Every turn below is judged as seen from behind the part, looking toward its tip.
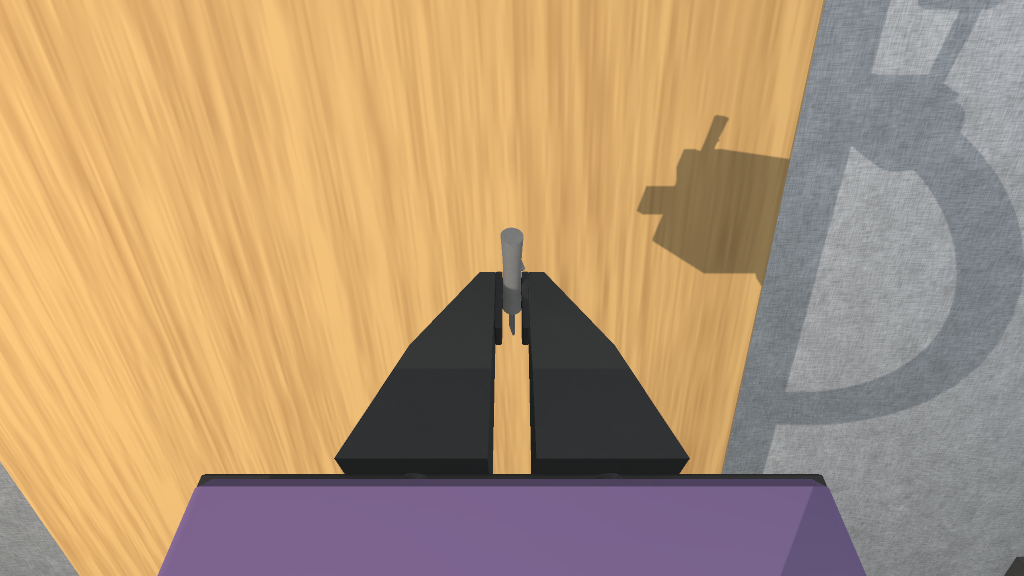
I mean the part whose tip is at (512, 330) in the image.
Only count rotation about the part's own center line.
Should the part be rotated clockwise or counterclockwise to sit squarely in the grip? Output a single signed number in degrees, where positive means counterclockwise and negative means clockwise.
-15.9

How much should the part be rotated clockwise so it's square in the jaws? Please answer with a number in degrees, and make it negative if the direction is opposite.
+15.9
